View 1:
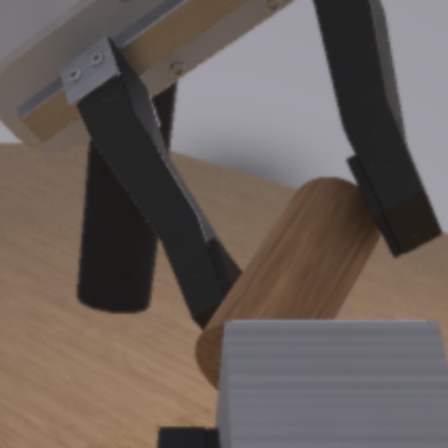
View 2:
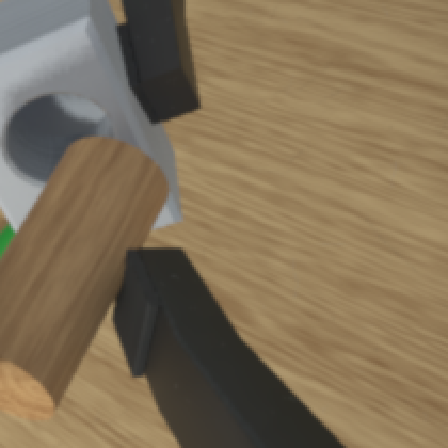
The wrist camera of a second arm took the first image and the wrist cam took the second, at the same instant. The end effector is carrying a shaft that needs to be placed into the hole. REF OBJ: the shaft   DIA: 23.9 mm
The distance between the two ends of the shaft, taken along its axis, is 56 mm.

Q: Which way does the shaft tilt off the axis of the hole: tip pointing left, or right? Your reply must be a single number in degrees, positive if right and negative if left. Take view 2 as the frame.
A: 24
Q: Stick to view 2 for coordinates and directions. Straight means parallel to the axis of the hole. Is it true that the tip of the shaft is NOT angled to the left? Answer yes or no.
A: yes
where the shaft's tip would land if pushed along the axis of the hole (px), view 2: (114, 147)
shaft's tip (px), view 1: (244, 368)
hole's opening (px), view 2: (58, 143)
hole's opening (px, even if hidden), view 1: (302, 395)
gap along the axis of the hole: 11.8 mm
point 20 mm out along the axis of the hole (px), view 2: (56, 194)
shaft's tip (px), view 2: (115, 177)
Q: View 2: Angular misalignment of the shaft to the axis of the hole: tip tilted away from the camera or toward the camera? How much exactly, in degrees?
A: toward, 15 degrees
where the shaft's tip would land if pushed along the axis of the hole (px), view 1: (246, 413)
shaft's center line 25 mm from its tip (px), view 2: (65, 263)
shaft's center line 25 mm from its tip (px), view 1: (288, 296)
